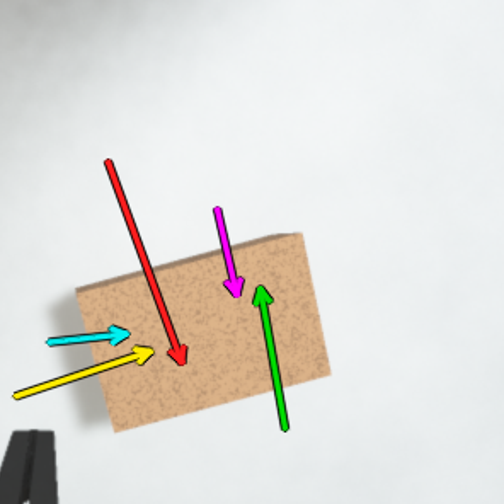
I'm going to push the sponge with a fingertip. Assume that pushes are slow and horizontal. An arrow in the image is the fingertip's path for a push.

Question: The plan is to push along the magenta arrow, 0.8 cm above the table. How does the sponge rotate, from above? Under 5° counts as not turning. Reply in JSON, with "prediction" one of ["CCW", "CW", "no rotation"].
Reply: {"prediction": "CW"}

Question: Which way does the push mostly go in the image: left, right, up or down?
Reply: down

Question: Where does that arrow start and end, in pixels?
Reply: From [217, 209] to [236, 294]
